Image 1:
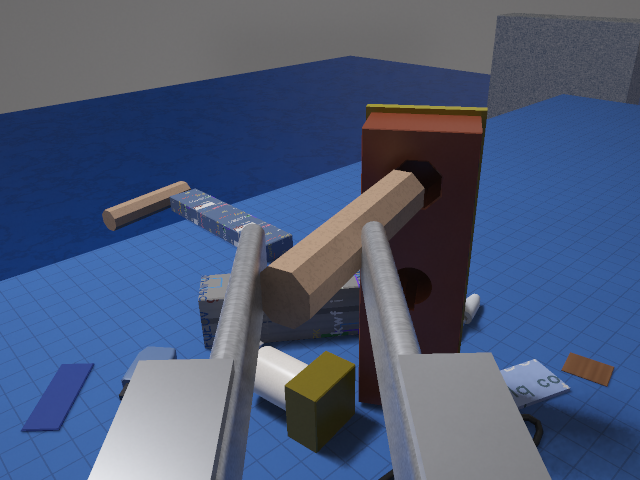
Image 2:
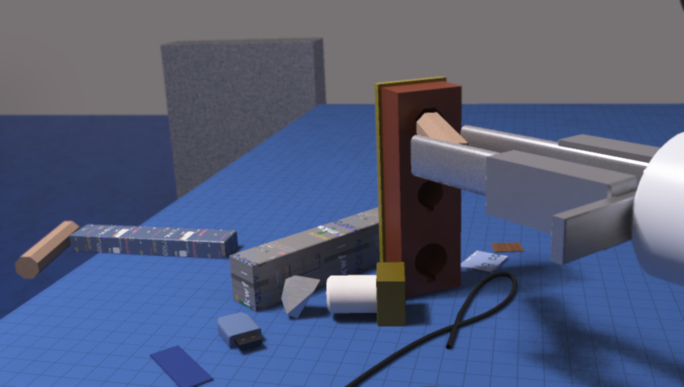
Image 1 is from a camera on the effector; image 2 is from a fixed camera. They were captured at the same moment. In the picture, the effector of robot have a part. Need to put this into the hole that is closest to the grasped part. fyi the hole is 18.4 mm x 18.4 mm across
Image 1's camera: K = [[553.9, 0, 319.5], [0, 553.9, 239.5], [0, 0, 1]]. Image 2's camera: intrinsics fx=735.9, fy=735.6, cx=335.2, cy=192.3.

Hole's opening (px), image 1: (416, 185)
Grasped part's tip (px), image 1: (401, 193)
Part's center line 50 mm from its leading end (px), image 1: (335, 251)
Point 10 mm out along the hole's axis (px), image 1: (413, 195)
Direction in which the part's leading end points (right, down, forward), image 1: [0.50, -0.40, 0.77]
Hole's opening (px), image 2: (429, 123)
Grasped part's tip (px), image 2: (430, 126)
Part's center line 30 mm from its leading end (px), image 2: (440, 138)
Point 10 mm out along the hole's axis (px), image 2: (437, 126)
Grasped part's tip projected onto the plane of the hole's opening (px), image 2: (423, 124)
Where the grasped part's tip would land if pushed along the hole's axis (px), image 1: (404, 183)
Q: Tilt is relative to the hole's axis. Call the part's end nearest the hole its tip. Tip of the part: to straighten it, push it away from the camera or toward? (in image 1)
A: Away
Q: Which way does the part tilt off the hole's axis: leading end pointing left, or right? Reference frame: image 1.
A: Right
